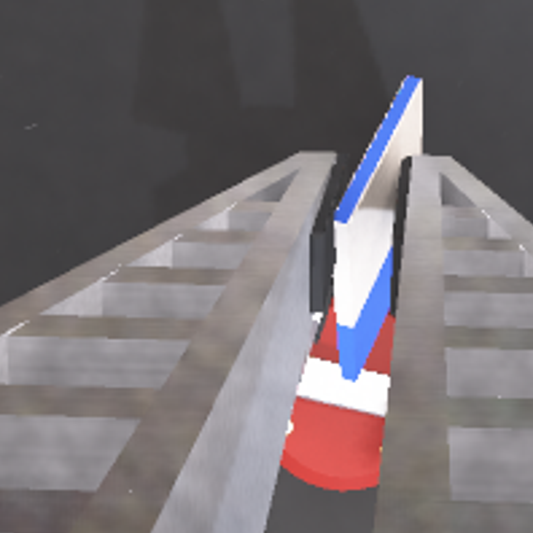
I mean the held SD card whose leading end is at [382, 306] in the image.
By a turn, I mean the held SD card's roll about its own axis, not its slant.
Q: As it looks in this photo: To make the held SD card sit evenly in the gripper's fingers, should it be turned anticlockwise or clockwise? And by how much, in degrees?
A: Anticlockwise, 18°
